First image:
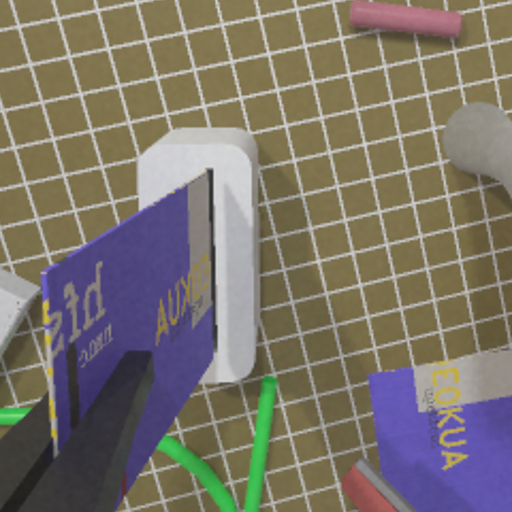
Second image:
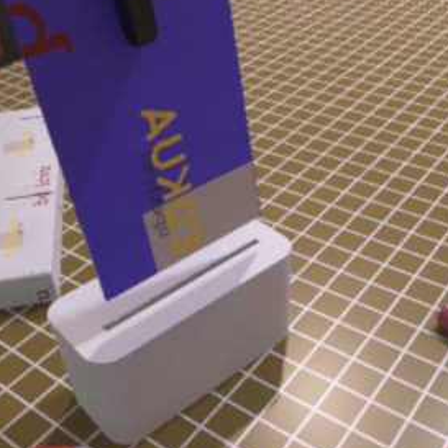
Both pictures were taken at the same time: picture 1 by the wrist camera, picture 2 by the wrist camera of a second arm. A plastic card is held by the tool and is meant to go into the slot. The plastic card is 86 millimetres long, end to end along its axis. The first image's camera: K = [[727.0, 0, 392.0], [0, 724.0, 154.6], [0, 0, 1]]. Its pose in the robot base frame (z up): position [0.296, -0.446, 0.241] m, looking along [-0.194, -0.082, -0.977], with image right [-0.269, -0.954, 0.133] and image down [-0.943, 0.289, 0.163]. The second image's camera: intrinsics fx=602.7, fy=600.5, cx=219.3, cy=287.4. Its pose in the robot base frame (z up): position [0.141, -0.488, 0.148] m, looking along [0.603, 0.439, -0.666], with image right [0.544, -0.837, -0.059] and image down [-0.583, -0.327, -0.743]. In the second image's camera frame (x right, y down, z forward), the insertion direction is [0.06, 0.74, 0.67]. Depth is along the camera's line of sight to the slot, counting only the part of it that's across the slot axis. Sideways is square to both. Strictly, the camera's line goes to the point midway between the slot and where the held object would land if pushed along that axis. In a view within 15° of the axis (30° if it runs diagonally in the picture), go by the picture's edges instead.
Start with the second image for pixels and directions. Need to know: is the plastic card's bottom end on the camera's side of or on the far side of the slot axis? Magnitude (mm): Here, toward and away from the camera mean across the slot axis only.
Far side, 1 mm
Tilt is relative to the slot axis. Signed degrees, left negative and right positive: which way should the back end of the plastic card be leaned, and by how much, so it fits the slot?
+5°
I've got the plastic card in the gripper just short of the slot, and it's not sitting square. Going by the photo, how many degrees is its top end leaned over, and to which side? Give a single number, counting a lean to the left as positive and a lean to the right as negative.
5°
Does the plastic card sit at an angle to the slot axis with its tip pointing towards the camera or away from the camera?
Towards
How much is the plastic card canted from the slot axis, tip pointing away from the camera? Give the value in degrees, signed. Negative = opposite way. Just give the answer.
-8
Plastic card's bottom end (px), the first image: [209, 267]
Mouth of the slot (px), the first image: [211, 262]
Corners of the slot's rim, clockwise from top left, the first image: [205, 170], [212, 170], [217, 351], [210, 351]
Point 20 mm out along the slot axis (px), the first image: [203, 286]
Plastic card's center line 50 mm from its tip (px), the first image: [140, 342]
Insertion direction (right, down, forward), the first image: [-0.13, -0.16, 0.98]
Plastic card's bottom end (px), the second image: [188, 255]
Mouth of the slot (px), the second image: [186, 281]
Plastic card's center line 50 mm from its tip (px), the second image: [146, 72]
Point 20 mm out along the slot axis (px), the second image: [179, 224]
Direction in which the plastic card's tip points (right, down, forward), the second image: [0.17, 0.82, 0.55]
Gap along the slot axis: 9 mm
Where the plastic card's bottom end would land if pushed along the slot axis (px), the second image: [191, 279]
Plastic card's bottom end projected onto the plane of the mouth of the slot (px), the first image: [212, 257]
